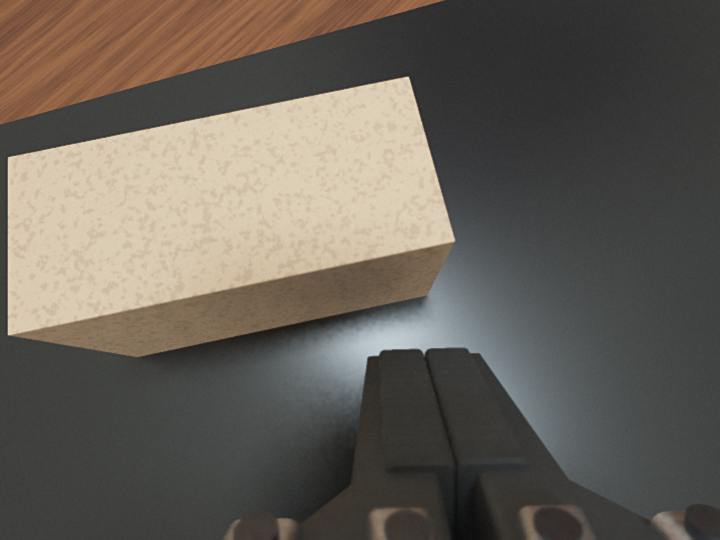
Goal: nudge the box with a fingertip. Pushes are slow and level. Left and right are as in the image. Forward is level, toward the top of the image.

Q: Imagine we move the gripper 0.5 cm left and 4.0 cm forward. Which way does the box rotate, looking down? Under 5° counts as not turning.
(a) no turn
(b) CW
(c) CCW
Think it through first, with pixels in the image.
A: The push goes from (424, 404) to (394, 225).
In the image, it goes mostly up.
The center of mass is at (252, 237).
The push's line passes right of the center of mass.
Pushing up, right of the center of mass, turns it counterclockwise.
Answer: c
